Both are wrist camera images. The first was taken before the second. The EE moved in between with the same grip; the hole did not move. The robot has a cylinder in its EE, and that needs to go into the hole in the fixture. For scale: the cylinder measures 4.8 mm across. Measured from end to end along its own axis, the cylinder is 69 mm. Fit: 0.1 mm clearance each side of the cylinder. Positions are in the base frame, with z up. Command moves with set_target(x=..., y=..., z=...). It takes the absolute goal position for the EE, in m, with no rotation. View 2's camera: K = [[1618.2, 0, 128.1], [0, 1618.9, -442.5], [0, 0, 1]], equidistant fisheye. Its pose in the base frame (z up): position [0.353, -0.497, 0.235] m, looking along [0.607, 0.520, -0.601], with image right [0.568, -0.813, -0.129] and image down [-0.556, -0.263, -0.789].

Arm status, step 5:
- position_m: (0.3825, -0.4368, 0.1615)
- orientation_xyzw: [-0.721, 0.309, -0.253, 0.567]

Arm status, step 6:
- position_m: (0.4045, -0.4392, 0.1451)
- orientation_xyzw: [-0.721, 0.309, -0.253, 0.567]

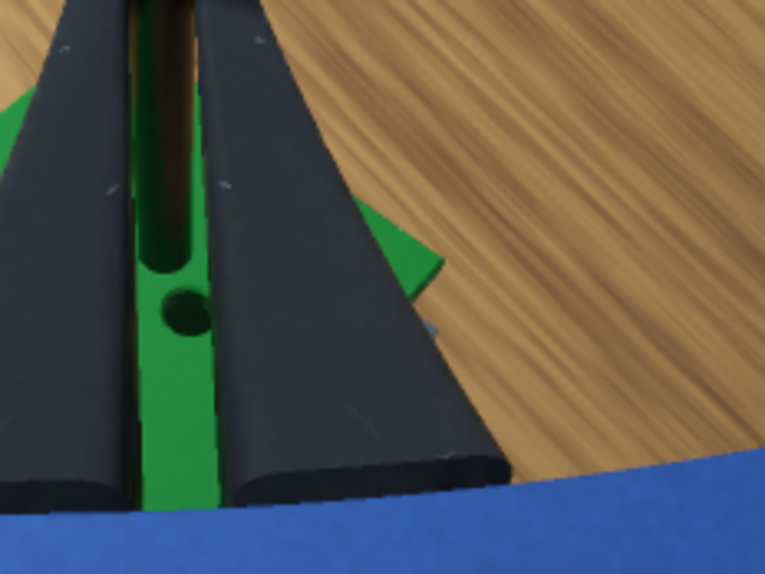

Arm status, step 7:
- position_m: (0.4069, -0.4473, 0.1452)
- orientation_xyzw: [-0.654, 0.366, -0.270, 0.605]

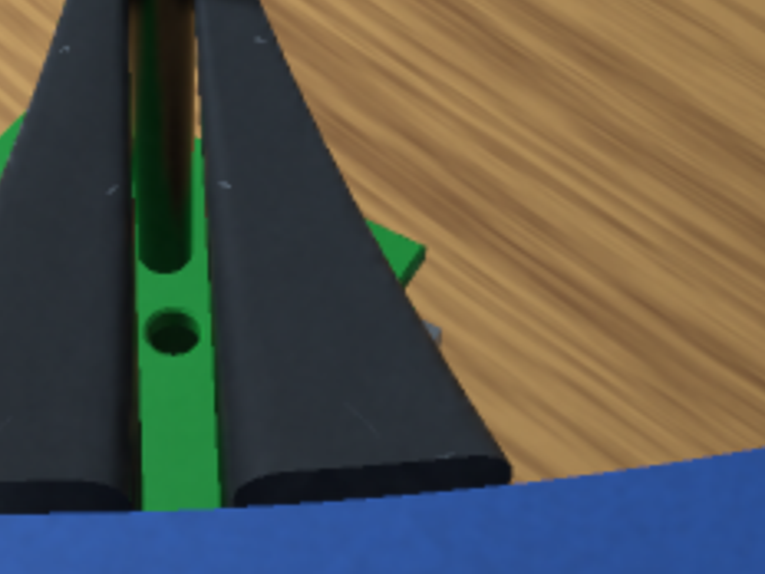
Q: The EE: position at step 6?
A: (0.4045, -0.4392, 0.1451)

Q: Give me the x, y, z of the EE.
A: (0.4069, -0.4473, 0.1452)
